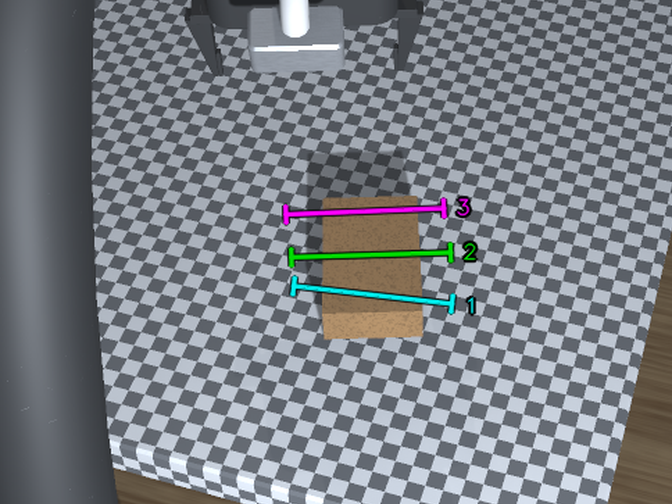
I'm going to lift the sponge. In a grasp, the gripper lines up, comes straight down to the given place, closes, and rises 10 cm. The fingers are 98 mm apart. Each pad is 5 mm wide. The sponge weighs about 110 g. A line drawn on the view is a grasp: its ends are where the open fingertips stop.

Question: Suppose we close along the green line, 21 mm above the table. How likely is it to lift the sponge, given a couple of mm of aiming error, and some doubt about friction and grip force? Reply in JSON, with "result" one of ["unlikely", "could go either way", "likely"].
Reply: {"result": "likely"}
